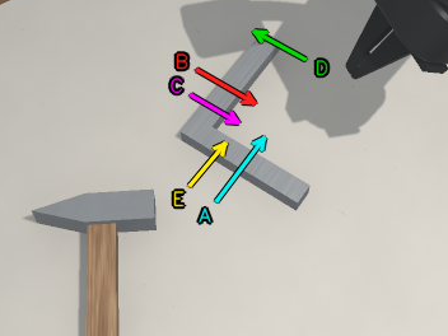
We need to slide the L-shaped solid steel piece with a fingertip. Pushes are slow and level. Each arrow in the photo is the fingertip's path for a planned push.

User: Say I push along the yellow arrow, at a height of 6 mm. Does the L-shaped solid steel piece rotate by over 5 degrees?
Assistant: No
